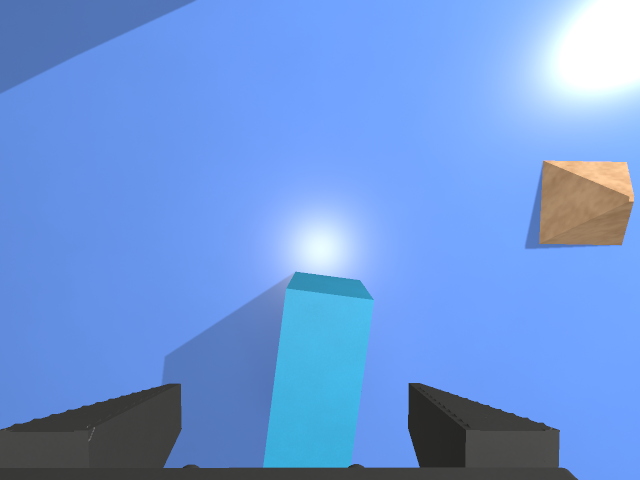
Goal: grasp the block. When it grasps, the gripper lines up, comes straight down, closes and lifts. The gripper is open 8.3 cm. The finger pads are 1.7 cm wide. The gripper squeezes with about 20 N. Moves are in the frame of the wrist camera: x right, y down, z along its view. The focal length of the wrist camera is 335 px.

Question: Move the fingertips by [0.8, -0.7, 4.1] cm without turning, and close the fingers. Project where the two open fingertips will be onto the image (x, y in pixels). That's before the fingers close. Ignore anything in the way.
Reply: [233, 350] and [403, 350]

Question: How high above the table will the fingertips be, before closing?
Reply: 6.3 cm

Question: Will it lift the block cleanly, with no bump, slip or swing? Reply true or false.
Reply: false

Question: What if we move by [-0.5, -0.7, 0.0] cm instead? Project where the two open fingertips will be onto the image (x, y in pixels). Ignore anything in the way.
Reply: [168, 385] and [395, 385]

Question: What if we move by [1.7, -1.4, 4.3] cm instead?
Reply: [251, 334] and [419, 333]

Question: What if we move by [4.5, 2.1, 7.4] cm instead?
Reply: [310, 380] and [452, 379]

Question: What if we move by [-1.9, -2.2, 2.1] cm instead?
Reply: [157, 331] and [351, 330]

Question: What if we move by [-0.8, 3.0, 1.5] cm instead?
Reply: [176, 460] and [378, 460]

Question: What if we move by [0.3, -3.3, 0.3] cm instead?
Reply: [191, 314] and [413, 313]

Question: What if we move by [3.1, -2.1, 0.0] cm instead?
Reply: [264, 348] and [491, 347]

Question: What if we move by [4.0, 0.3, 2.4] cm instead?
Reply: [295, 385] and [486, 384]
